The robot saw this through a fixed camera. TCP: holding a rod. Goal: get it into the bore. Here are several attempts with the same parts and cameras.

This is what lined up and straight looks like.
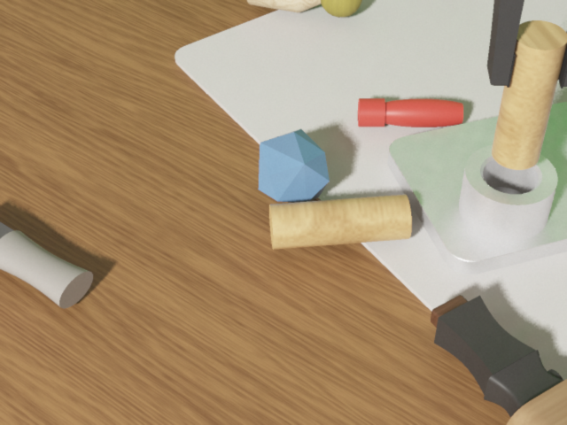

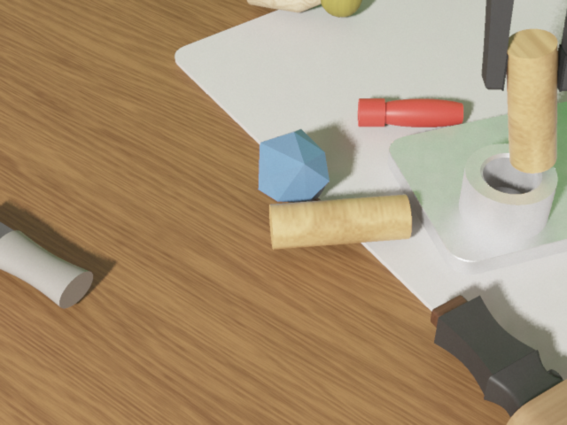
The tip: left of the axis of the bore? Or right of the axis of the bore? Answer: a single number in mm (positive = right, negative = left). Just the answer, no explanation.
7.7
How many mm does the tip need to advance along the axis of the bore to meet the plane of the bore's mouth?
3.0 mm
